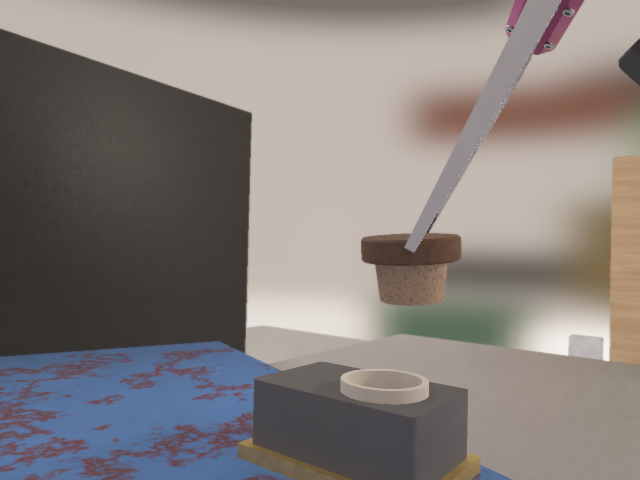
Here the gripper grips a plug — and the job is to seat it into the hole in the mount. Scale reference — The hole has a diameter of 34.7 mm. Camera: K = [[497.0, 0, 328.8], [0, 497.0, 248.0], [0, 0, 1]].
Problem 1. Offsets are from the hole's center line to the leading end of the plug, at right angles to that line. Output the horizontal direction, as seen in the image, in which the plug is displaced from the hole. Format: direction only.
right

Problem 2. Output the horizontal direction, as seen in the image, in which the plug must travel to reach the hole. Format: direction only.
left

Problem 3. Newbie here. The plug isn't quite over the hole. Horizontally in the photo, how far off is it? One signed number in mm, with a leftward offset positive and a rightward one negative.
-12 mm

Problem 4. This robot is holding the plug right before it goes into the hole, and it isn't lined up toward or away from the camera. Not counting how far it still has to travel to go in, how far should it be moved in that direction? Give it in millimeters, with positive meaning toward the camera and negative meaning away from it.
+12 mm

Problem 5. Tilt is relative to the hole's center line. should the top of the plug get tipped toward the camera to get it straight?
no

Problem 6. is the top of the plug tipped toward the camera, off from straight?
yes

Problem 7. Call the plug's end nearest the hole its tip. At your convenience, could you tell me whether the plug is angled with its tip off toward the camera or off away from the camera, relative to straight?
Away

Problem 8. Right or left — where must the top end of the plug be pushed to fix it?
It must be pushed to the right.
